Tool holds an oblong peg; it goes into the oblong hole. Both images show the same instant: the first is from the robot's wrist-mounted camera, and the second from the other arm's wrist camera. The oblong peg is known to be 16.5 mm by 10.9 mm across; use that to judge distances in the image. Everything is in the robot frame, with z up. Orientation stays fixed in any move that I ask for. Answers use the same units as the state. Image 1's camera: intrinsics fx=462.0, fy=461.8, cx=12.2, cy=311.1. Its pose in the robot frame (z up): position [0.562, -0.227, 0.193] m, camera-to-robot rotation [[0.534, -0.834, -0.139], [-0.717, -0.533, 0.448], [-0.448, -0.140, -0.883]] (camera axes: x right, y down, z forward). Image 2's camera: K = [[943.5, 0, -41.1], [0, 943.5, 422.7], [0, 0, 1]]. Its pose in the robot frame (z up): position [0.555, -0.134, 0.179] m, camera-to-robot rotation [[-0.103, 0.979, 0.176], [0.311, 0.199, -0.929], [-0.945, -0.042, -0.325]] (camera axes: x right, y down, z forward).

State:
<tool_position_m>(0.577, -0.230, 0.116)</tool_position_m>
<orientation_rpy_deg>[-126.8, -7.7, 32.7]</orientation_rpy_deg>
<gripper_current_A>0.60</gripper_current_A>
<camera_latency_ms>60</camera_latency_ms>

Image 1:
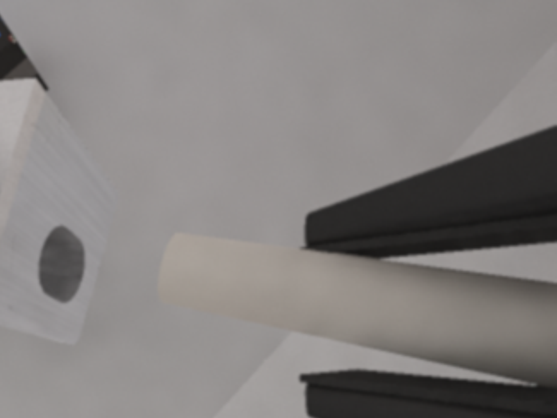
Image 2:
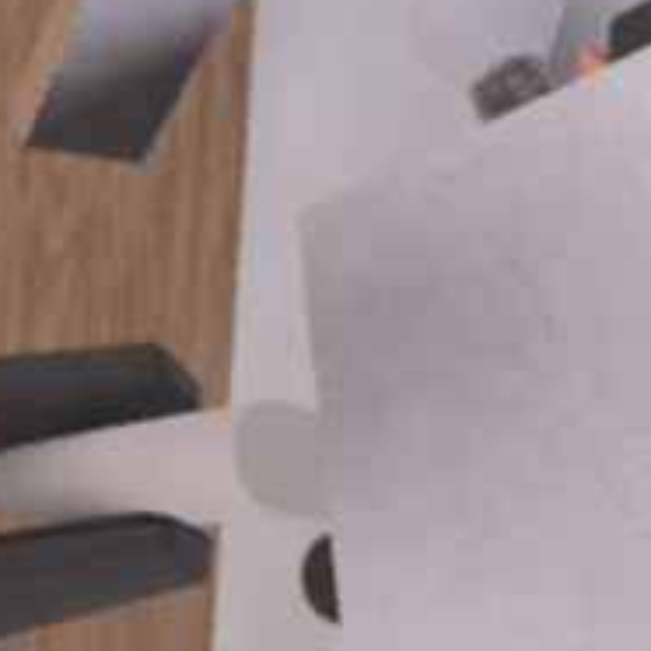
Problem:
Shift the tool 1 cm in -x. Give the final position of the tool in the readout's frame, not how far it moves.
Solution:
(0.567, -0.230, 0.116)
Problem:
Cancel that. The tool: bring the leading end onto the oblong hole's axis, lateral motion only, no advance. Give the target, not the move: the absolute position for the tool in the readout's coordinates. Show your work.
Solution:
Now at (0.577, -0.230, 0.116)
Move by (-0.002, -0.001, -0.003)
x: 0.577 - 0.002 = 0.575
y: -0.230 - 0.001 = -0.231
z: 0.116 - 0.003 = 0.113
=> (0.575, -0.231, 0.113)
